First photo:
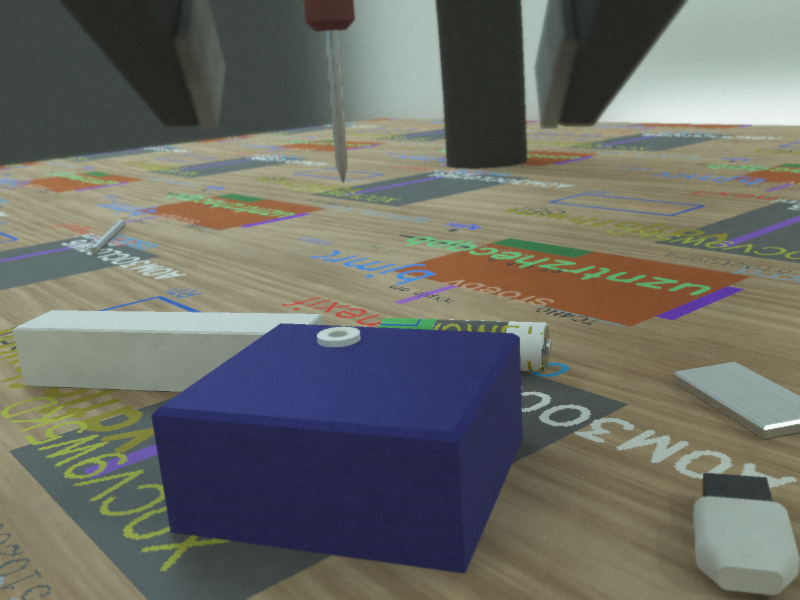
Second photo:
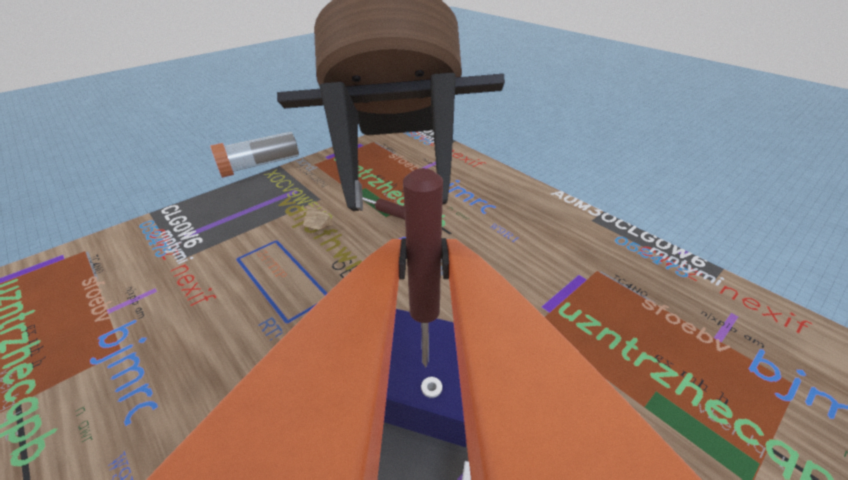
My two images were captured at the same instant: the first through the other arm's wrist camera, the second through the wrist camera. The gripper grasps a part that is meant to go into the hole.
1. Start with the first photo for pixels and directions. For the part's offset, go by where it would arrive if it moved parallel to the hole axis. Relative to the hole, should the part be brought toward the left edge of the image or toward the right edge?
It should be brought toward the left edge.

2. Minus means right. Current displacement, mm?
-4.3 mm

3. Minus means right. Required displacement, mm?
4.3 mm

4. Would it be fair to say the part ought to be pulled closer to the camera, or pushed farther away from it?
pulled

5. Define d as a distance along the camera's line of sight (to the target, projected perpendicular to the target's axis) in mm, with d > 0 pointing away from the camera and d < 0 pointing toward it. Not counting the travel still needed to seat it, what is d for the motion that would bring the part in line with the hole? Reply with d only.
-10.2

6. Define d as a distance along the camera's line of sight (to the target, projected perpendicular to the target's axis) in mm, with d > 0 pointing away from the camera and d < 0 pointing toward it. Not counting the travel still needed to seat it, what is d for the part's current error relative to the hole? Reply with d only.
10.2
